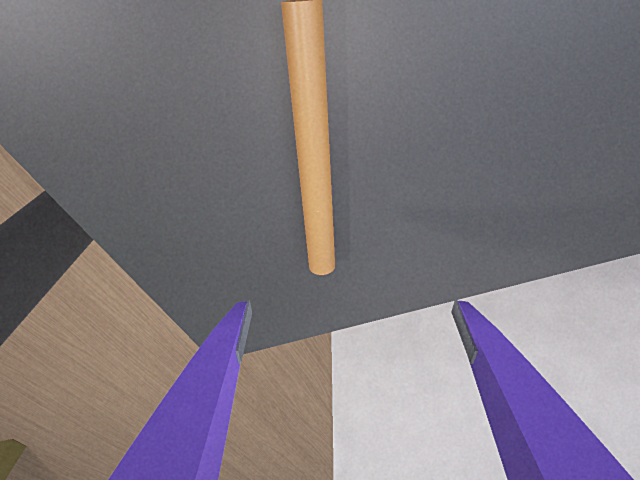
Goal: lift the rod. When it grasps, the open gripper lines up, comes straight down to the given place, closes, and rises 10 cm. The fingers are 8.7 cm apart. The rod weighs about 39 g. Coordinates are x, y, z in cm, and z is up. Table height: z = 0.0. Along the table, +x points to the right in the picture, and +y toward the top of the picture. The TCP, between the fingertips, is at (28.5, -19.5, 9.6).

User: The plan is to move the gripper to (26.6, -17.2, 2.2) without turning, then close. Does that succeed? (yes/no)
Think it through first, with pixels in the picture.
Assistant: Open fingertips: (234, 179) and (389, 177)
Their height above the table: 2.2 cm
Way in: clear.
Between the pads: nothing. They close 0.3 cm short of it.
Answer: no
